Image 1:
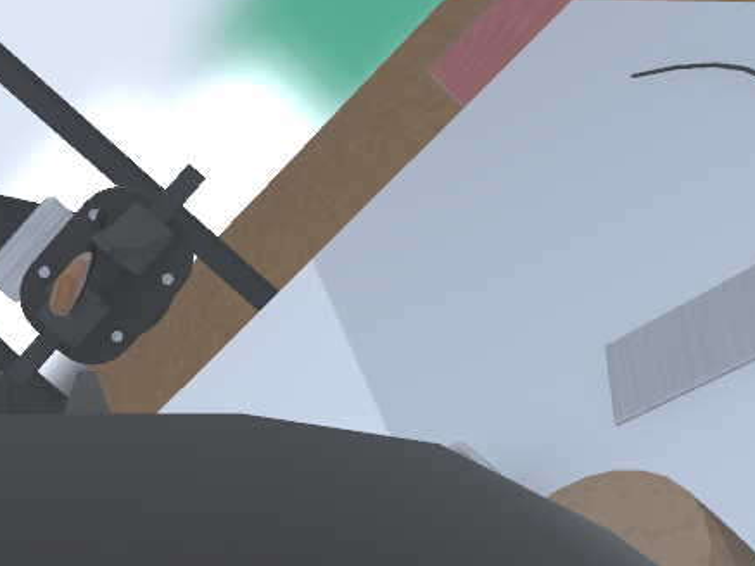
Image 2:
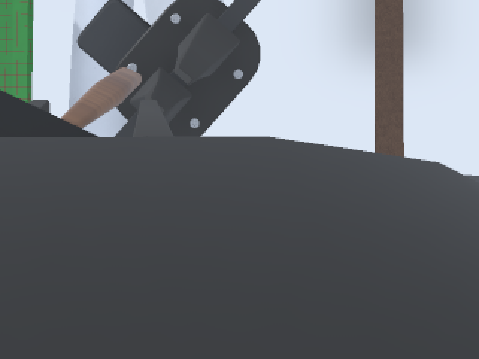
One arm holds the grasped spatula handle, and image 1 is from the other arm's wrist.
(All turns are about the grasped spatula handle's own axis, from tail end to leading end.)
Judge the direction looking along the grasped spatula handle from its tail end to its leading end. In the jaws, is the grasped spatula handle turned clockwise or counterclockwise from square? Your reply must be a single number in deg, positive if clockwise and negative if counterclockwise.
25
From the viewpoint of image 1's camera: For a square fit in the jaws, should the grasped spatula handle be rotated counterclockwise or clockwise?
Clockwise
